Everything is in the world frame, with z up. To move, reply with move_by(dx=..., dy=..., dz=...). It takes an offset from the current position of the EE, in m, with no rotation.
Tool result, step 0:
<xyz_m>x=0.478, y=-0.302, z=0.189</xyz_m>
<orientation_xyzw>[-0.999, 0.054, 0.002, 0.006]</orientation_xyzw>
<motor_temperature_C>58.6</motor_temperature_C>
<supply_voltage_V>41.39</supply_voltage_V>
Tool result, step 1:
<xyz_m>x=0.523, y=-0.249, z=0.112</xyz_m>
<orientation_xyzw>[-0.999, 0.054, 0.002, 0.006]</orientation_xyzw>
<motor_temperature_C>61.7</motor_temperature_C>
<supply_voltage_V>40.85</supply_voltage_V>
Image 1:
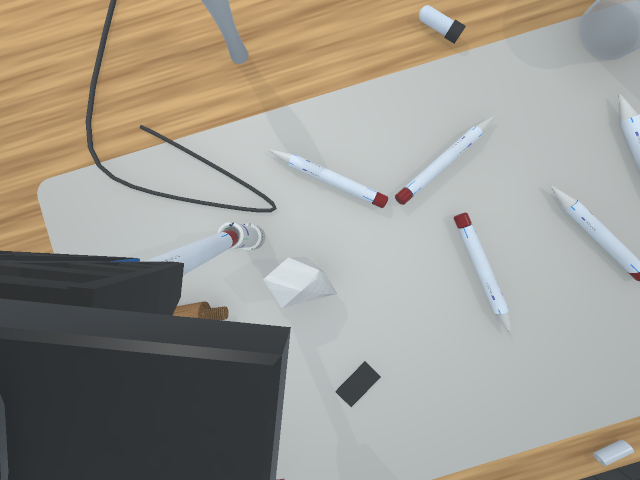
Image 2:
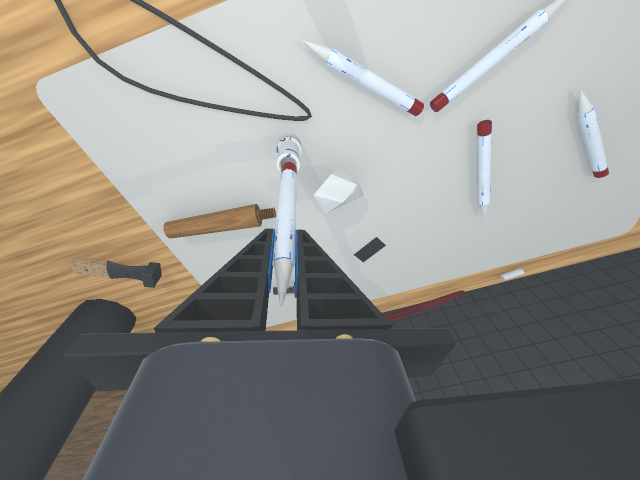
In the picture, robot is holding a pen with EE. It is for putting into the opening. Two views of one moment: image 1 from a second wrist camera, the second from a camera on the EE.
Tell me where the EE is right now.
x=0.523, y=-0.249, z=0.112
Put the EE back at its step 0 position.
move_by(dx=-0.045, dy=-0.053, dz=0.077)
